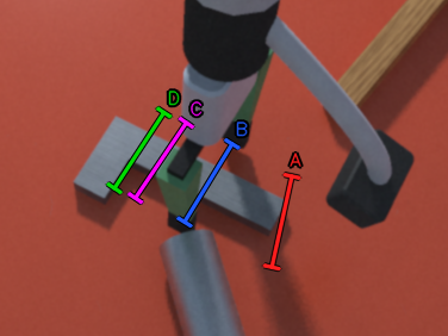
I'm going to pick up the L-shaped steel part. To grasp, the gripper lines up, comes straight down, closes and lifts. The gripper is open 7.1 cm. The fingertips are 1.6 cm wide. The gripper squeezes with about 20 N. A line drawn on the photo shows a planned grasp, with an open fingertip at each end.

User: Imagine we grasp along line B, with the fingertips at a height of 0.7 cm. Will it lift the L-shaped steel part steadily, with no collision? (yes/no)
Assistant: yes
